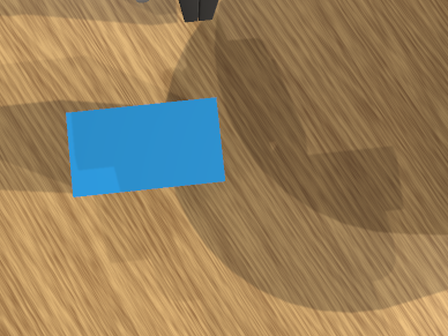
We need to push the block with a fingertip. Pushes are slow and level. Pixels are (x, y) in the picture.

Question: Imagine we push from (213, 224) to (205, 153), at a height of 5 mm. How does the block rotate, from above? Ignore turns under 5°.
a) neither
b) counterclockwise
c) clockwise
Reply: b
